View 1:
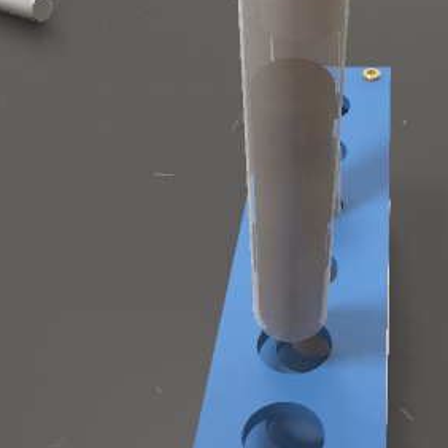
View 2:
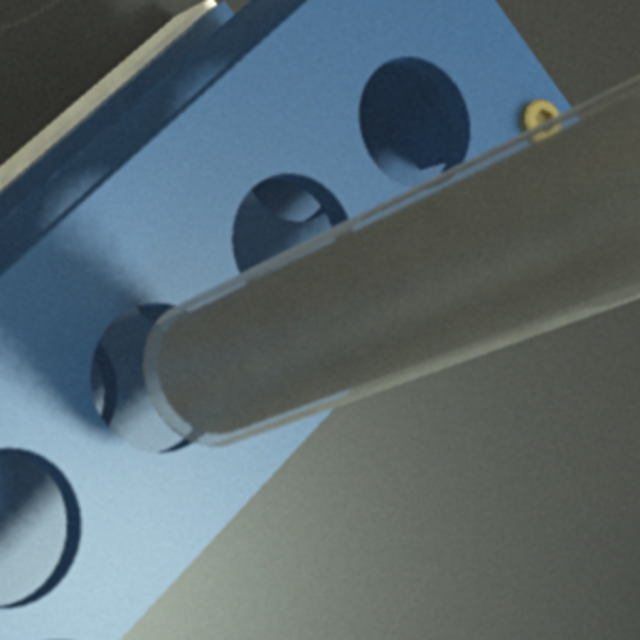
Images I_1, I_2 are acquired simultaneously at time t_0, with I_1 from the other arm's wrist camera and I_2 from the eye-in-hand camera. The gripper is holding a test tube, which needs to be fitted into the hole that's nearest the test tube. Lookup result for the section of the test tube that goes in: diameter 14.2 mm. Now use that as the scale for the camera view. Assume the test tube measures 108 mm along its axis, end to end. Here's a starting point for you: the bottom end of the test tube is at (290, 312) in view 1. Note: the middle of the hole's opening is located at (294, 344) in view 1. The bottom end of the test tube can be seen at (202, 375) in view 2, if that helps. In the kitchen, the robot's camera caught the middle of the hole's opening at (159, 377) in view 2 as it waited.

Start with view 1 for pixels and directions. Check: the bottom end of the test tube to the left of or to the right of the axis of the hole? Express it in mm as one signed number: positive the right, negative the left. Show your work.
Leading end at (290, 312), hole at (294, 344)
Gap along the axis ≈ 9.1 mm
Pushed straight in, it lands at (292, 343)
Its miss has a component of 1.7 px to the left
Scale that way ≈ 5.01 px/mm
Offset = 1.7 / 5.01 = 0.3 mm
Answer: -0.3
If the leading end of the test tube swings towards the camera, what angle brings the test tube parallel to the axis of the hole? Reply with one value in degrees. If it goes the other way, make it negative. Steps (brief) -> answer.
Leading end at (290, 312)
50 mm back along its center line: (292, 133)
If it were straight, that would be at (275, 95)
The difference has a component of 33.9 px nearer to the camera
At about 3.65 px/mm, that's 33.9 / 3.65 = 9.3 mm
Its tail end leans asin(9.3 / 50) = 11° that way, so its leading end points further from the camera
Answer: 11
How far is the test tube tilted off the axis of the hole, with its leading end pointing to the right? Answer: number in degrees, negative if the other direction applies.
-2
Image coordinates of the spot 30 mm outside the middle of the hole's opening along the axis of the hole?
(287, 233)
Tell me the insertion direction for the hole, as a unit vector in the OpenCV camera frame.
[0.05, 0.79, 0.62]
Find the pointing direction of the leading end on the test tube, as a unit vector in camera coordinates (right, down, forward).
[-0.01, 0.66, 0.75]
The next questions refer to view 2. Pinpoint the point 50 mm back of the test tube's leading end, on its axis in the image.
(561, 221)
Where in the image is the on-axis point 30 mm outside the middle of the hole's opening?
(313, 357)
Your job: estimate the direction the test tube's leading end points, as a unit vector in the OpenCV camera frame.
[-0.54, 0.30, 0.78]
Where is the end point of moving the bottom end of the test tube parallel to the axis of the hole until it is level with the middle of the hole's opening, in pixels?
(160, 380)
